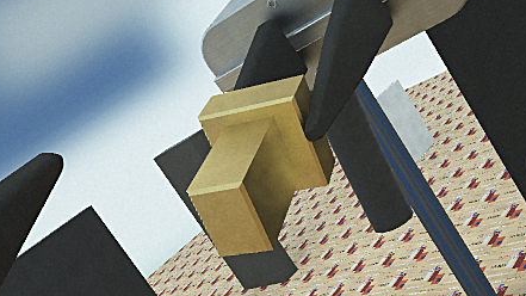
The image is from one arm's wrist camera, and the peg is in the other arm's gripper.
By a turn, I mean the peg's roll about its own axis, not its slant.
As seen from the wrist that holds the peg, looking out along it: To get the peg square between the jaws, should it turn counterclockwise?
No
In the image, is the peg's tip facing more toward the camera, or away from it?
Toward
